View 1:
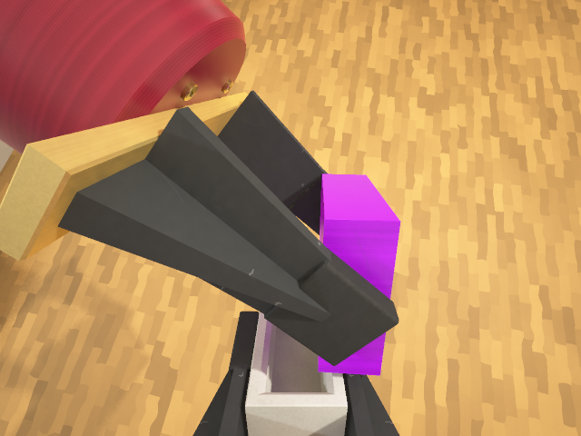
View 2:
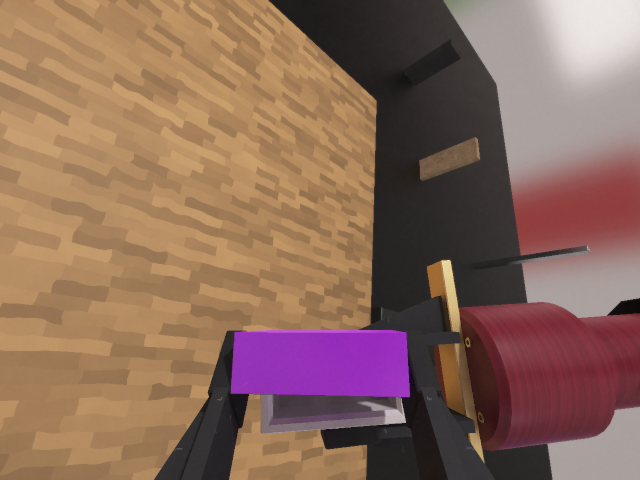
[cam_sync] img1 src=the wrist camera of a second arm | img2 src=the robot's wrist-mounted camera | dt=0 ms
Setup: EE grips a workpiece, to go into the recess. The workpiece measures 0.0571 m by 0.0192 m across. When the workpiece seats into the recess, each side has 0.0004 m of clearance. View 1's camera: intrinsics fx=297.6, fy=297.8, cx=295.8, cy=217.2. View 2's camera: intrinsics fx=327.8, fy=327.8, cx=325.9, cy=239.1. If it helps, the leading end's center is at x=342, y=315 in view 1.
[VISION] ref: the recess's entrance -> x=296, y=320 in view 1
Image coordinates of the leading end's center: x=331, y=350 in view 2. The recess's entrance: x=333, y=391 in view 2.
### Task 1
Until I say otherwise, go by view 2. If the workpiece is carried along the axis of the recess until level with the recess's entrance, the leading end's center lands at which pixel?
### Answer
x=331, y=350
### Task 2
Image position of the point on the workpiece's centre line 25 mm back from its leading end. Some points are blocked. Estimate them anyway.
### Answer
x=326, y=355
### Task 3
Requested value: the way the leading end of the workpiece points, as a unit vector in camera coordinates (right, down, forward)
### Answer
[0.10, 0.25, 0.96]
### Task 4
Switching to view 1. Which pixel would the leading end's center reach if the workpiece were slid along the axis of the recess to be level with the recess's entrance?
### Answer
x=341, y=320
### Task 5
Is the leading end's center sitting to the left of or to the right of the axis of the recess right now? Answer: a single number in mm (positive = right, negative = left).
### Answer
18
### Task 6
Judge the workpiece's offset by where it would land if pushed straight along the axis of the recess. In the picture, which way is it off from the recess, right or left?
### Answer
right
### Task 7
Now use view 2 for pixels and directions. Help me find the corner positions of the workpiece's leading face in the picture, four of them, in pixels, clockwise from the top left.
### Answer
x=273, y=329, x=391, y=330, x=393, y=373, x=271, y=371
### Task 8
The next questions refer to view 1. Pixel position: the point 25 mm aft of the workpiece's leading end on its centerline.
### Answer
x=345, y=259
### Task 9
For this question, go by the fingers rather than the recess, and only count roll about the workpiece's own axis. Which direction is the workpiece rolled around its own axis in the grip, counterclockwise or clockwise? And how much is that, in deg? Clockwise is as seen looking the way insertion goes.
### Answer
0°
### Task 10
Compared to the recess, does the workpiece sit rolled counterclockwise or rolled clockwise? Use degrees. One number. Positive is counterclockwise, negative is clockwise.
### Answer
-4
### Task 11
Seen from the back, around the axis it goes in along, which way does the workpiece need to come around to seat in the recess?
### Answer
Counterclockwise
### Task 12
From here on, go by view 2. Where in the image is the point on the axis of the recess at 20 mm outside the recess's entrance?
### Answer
x=335, y=401
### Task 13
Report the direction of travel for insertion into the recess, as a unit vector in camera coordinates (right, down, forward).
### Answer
[0.00, 0.25, 0.97]
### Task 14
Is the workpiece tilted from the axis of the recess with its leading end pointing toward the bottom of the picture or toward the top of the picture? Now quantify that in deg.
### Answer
0°
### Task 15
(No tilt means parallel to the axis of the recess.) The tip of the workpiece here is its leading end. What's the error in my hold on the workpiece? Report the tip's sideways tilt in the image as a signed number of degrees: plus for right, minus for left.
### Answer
6°
